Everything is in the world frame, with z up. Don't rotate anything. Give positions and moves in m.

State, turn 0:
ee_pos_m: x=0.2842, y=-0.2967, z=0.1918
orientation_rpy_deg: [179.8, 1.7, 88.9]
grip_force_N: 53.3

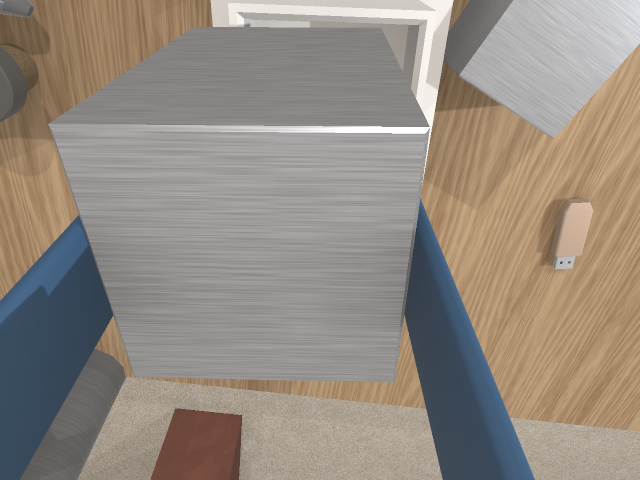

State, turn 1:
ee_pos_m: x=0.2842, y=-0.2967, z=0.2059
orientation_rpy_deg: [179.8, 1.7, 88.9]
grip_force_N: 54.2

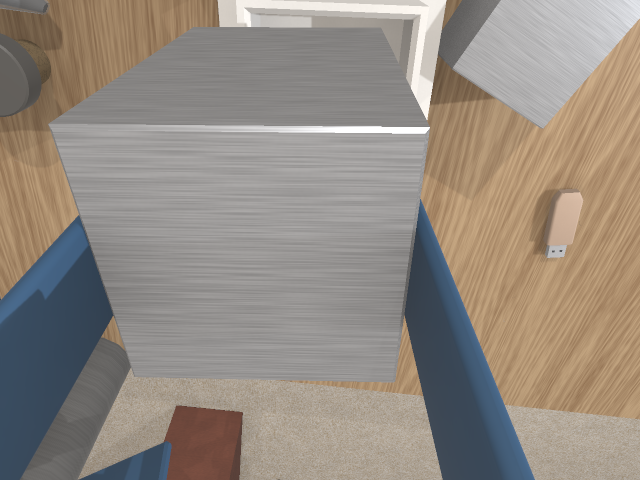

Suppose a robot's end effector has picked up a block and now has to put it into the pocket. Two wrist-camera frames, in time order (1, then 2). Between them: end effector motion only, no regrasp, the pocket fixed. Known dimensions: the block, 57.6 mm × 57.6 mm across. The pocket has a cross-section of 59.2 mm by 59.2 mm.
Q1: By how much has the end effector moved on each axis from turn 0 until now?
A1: x=0.0000, y=0.0000, z=0.0141
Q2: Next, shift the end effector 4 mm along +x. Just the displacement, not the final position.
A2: x=0.0040, y=0.0000, z=0.0000
